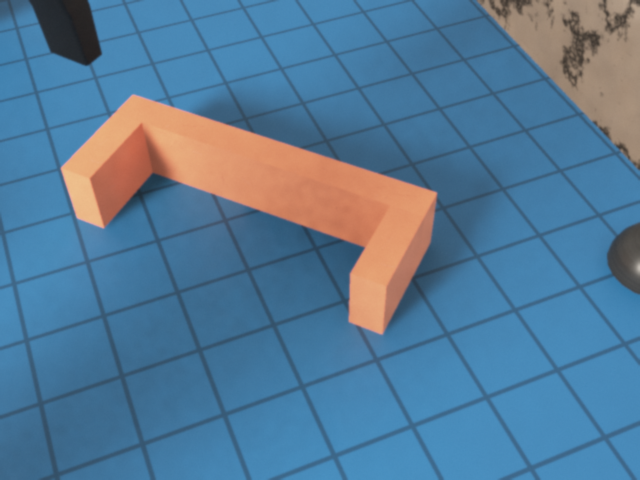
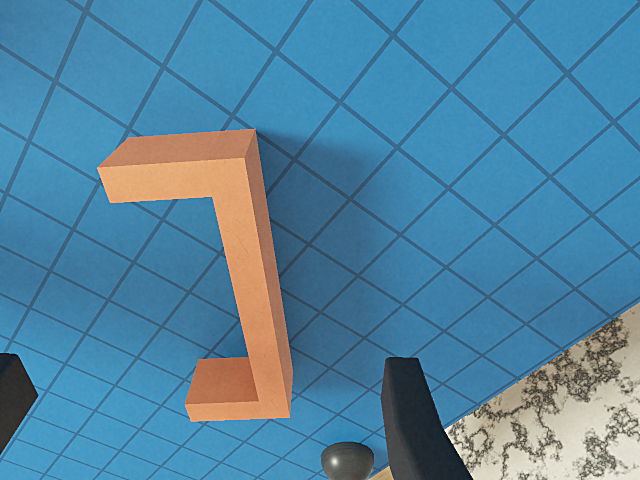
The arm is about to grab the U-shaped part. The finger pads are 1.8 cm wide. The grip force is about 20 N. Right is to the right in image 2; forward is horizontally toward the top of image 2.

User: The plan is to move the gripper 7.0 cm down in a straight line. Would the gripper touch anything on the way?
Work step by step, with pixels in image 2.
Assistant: Path of the gripper's tip: (205, 378) to (244, 238)
Height above the table: 10.4 cm to 3.3 cm
Nothing is in the way.
Answer: No
